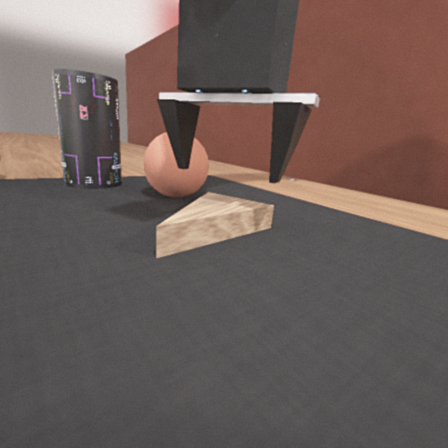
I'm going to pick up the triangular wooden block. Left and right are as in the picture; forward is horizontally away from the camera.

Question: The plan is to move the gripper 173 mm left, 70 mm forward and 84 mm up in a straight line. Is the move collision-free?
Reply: Yes
